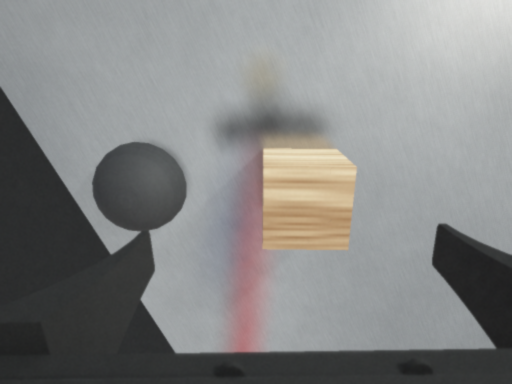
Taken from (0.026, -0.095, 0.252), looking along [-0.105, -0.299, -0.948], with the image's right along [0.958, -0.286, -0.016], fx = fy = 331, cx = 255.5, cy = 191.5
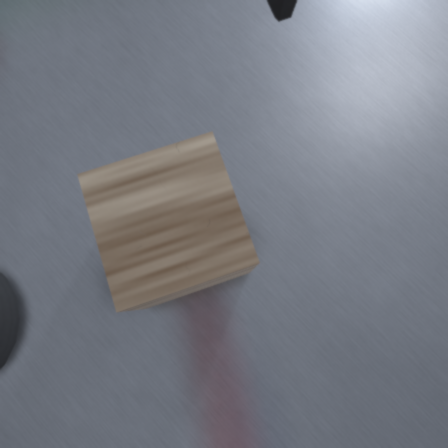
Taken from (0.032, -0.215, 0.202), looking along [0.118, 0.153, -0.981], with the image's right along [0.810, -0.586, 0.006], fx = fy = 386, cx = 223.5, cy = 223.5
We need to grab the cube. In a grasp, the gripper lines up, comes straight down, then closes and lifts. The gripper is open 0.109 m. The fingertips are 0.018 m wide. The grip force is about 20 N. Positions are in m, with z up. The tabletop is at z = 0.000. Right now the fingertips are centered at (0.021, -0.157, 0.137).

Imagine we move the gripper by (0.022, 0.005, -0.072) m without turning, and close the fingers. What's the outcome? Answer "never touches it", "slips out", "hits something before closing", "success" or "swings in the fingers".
never touches it

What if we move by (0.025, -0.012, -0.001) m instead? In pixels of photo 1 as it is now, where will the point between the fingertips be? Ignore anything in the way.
(359, 256)

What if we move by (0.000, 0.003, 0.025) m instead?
(296, 276)

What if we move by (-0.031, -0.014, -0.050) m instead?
(236, 240)

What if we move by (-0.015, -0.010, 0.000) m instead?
(262, 277)
